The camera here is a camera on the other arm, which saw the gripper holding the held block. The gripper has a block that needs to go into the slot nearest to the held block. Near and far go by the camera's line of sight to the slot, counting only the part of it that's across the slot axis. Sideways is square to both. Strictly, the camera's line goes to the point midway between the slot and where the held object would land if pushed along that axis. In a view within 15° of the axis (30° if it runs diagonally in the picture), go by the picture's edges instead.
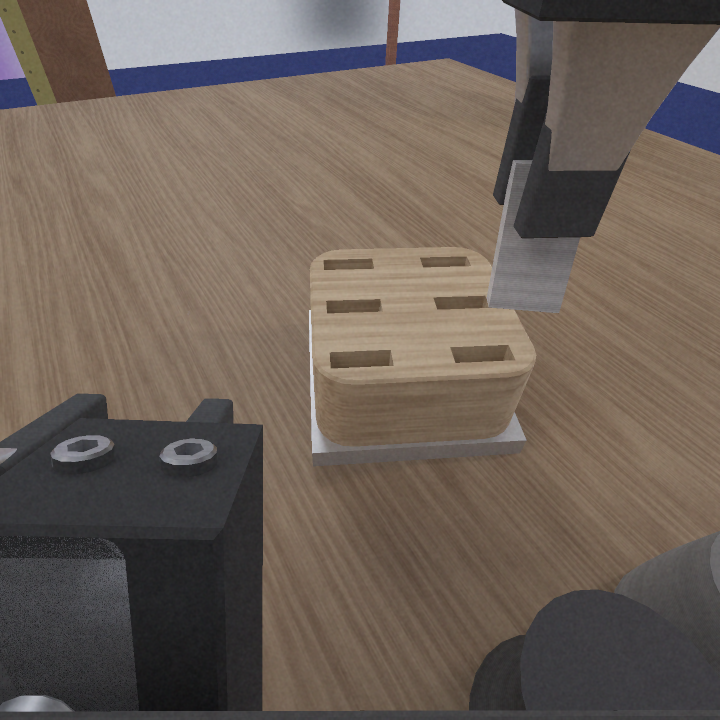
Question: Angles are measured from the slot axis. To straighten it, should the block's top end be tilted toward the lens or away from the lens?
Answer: Toward the lens, 12 degrees.

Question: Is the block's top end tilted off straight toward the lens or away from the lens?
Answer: Away from the lens, 12 degrees.

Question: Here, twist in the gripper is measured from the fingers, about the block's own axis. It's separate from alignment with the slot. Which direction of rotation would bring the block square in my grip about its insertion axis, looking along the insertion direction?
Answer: Counterclockwise

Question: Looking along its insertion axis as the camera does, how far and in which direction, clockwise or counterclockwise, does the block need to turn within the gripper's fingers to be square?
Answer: It needs to turn 14° counterclockwise in the fingers.

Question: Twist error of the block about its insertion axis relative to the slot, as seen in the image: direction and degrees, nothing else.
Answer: clockwise 14°

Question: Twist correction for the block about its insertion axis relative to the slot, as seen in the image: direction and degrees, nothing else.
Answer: counterclockwise 14°

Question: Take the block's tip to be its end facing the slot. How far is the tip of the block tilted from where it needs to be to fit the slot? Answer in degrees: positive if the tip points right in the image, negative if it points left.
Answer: +5°

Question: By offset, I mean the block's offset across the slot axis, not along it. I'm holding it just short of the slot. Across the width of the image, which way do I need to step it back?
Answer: To the left.

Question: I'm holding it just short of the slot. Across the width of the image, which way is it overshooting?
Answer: To the right.

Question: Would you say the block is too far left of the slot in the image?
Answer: No

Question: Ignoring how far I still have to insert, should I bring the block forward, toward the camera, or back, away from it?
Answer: I should bring it back.

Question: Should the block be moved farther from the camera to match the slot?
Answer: Yes

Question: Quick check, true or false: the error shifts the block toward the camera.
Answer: True
